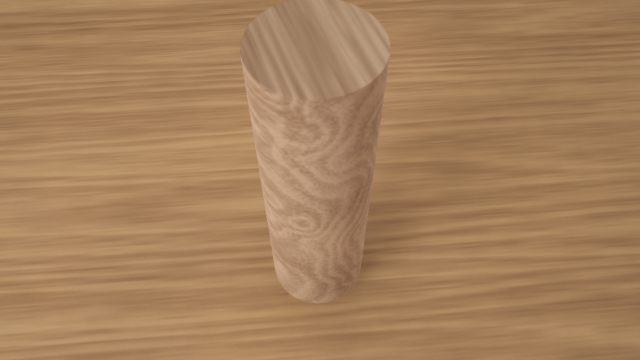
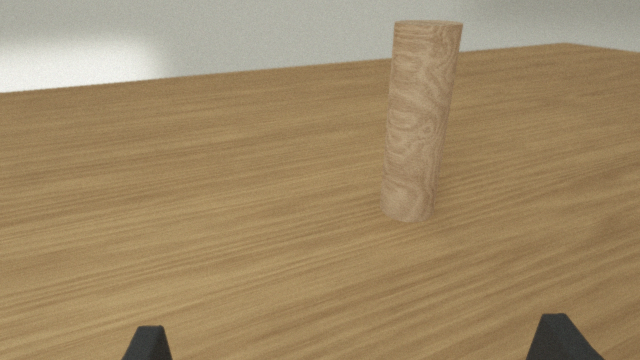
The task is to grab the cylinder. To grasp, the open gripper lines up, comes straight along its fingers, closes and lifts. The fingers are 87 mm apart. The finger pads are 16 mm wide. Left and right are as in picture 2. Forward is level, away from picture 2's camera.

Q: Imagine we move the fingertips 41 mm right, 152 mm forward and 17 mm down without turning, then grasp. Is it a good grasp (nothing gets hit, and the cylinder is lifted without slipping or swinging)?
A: No.

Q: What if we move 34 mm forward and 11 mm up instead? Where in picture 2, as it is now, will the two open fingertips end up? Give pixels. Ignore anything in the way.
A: (204, 231) and (485, 225)

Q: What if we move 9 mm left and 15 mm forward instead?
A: (159, 305) and (474, 296)

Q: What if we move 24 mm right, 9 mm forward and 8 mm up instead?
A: (273, 300) and (614, 290)

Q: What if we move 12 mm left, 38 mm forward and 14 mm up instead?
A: (166, 217) and (444, 211)
